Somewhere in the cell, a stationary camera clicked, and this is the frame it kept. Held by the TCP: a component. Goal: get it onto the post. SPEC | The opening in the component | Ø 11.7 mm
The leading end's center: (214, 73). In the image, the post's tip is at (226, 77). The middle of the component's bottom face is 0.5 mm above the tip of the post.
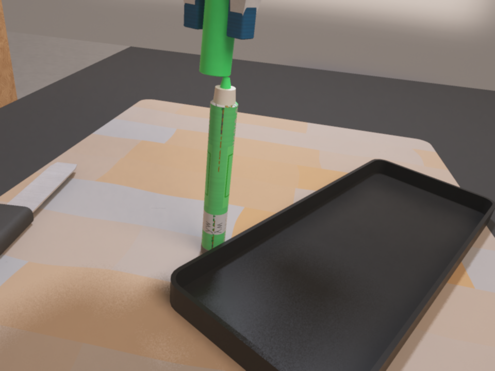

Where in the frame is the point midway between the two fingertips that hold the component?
(217, 32)
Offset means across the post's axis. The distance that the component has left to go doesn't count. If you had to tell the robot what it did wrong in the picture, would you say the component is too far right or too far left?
I'd say it's too far left.
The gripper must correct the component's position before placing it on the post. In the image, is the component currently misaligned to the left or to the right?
To the left
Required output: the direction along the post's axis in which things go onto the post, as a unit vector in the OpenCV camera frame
[-0.10, 0.88, 0.46]
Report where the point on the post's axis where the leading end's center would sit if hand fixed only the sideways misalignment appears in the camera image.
(226, 76)
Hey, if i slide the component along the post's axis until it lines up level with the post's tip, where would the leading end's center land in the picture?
(214, 74)
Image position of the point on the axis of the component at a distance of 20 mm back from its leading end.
(219, 30)
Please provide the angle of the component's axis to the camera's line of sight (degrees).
79
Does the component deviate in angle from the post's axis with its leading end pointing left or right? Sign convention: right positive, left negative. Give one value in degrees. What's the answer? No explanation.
-2
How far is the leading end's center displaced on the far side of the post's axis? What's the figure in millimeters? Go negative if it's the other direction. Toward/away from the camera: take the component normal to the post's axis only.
4.8
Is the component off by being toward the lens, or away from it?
Away from the lens, 4.8 mm.
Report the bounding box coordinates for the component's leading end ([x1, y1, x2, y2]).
[199, 69, 230, 76]
